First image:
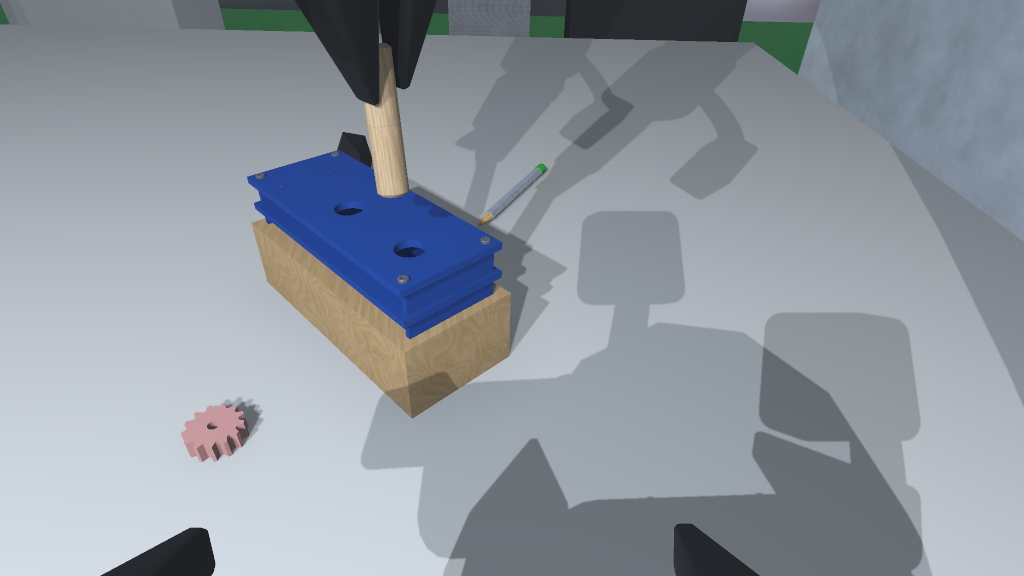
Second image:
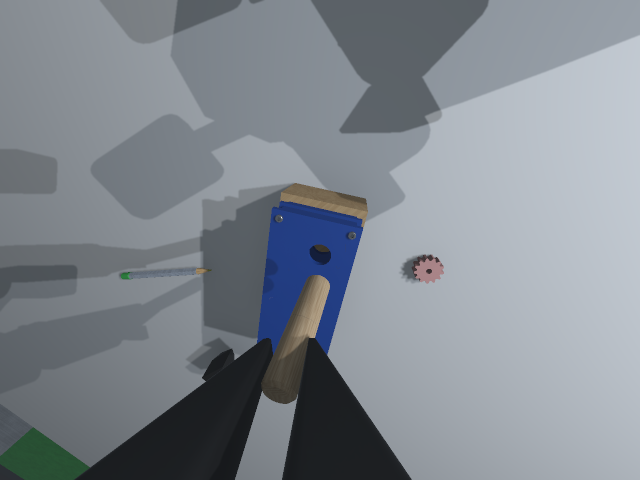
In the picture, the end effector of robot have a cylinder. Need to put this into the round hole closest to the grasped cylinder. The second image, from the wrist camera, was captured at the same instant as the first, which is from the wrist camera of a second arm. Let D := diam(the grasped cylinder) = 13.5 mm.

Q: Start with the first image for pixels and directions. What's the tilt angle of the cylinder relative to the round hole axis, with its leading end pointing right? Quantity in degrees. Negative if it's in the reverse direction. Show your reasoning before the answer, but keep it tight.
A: Leading end at (393, 194)
30 mm back along its center line: (383, 121)
If it were straight, that would be at (386, 125)
The difference has a component of 2.6 px left
At about 2.55 px/mm, that's 2.6 / 2.55 = 1.0 mm
Its rear end leans asin(1.0 / 30) = 2° that way, so its leading end points right
So: +2
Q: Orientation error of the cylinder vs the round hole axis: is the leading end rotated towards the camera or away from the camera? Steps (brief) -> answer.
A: Leading end at (393, 194)
30 mm back along its center line: (383, 121)
If it were straight, that would be at (386, 125)
The difference has a component of 4.8 px away from the camera
At about 0.89 px/mm, that's 4.8 / 0.89 = 5.4 mm
Its rear end leans asin(5.4 / 30) = 10° that way, so its leading end points towards the camera
So: towards
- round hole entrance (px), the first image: (410, 248)
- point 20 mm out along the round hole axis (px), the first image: (406, 209)
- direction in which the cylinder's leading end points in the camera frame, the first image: [0.05, 0.90, 0.44]
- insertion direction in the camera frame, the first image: [-0.02, 0.81, 0.59]
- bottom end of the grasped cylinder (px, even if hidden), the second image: (318, 282)
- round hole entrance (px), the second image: (319, 254)
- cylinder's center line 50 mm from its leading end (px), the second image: (286, 370)
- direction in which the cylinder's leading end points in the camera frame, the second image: [0.24, -0.51, 0.83]
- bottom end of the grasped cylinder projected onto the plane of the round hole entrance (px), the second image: (324, 259)
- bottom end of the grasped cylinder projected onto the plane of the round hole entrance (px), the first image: (399, 249)
